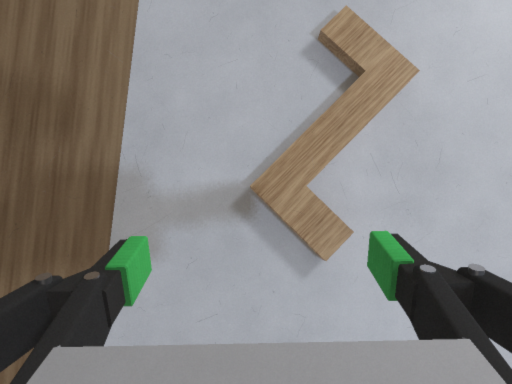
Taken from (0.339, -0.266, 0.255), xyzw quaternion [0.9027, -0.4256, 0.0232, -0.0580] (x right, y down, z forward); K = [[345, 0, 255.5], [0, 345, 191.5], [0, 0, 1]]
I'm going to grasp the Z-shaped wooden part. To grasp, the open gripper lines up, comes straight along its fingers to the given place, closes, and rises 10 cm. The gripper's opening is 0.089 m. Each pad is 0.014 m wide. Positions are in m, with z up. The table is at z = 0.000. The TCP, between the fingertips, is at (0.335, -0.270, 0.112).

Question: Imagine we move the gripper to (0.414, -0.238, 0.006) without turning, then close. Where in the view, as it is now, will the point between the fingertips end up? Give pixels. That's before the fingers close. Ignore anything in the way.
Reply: (293, 132)

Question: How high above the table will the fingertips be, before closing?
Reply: 0.006 m

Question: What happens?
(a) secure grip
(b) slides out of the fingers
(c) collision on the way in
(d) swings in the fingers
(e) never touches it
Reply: c
